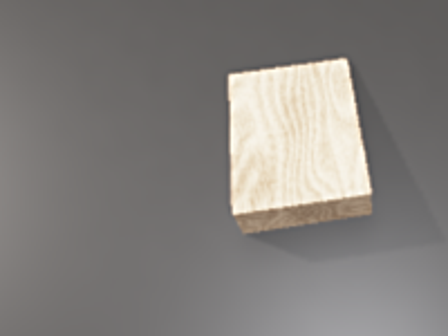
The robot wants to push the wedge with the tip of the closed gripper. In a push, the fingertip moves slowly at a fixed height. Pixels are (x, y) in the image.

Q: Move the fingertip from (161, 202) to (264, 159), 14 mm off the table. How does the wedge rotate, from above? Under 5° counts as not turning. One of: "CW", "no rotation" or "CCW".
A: no rotation
